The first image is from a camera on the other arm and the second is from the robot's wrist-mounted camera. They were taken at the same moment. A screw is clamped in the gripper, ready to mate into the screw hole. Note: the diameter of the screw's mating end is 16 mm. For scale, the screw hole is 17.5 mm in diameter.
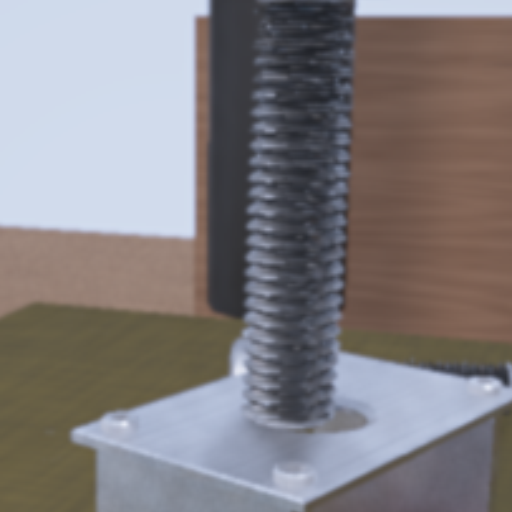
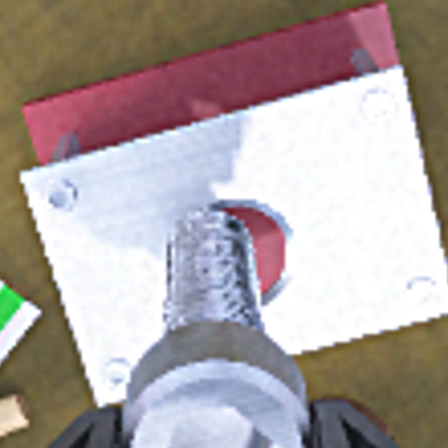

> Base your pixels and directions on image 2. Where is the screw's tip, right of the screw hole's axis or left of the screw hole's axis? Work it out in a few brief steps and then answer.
Tip at (210, 251), screw hole at (239, 255)
Gap along the axis ≈ 0.4 mm
Pushed straight in, it lands at (210, 250)
Its miss has a component of 28.4 px left
Scale that way ≈ 5.59 px/mm
Offset = 28.4 / 5.59 = 5.1 mm
=> Left

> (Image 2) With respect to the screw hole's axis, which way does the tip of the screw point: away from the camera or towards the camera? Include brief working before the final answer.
Tip at (210, 251)
50 mm back along its center line: (214, 357)
If it were straight, that would be at (213, 347)
The difference has a component of 10.0 px away from the camera
At about 6.41 px/mm, that's 10.0 / 6.41 = 1.6 mm
Its rear end leans asin(1.6 / 50) = 2° that way, so its tip points towards the camera
=> Towards

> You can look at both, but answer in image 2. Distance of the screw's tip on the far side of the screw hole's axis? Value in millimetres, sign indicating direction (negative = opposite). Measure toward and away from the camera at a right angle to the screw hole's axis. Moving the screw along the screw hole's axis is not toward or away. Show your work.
Image 2: tip at (210, 251), screw hole at (239, 255)
Image 1: tip at (288, 414), screw hole at (315, 412)
Let g be the gap along the axis, d the offset away from image 2's camera, and s the offset to the right in image 2
s ≈ -5.1 mm
In image 2 it looks -1.3 mm out along the axis: 0.28 g + 0.96 d + 0.03 s = -1.3
In image 1 it looks -0.4 mm out along the axis: 0.95 g - 0.22 d + 0.21 s = -0.4
Solving: g = 0.4 mm, d = -1.3 mm
=> -1.3
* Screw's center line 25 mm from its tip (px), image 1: (294, 267)
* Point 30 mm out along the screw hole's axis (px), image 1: (320, 236)
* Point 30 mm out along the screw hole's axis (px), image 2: (244, 308)
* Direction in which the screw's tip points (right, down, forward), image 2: [-0.01, -0.41, 0.91]
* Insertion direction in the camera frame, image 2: [-0.01, -0.39, 0.92]
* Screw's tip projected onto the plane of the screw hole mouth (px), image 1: (288, 416)

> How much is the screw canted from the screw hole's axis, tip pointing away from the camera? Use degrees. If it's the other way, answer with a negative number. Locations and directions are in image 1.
1

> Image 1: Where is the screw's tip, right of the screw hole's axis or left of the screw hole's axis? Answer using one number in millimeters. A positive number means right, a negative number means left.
-4.6
